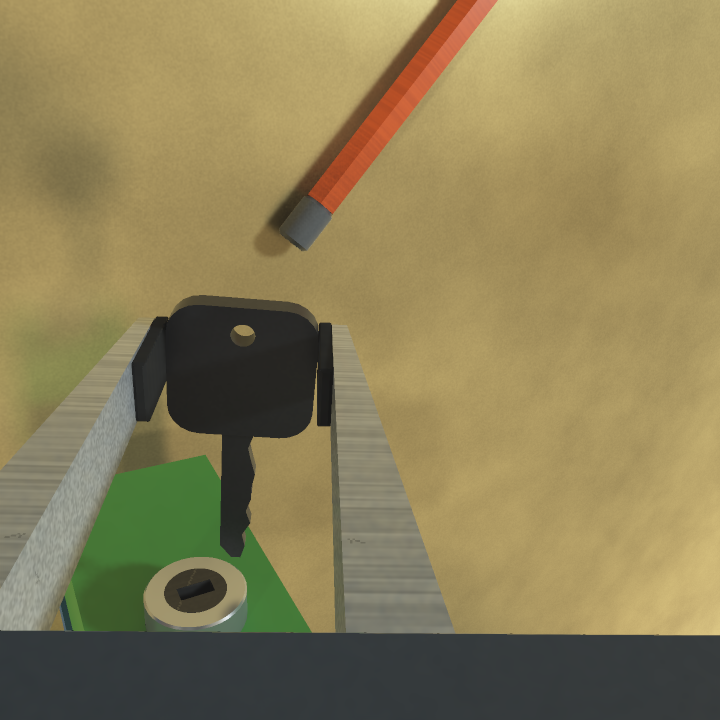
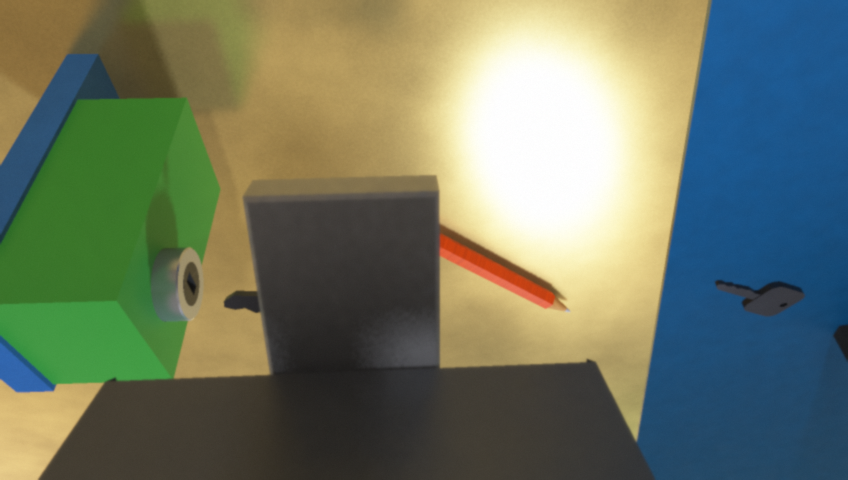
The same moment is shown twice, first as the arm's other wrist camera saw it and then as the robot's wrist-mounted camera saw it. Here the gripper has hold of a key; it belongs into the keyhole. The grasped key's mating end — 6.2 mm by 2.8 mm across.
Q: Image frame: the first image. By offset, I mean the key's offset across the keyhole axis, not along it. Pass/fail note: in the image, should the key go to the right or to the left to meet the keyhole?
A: To the left
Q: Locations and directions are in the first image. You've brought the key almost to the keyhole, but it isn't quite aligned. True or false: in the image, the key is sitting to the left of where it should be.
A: False
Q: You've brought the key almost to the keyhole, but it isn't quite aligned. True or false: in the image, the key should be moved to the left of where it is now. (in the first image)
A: True
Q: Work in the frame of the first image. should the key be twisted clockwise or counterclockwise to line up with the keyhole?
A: counterclockwise
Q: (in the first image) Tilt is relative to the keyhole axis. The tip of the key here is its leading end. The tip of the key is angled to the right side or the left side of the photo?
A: It is angled to the left side.
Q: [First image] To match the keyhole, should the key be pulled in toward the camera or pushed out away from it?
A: Pulled in
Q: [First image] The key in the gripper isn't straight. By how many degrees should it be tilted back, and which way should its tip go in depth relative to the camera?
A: 4°, tip toward the camera
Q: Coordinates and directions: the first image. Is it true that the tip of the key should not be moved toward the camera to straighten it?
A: No
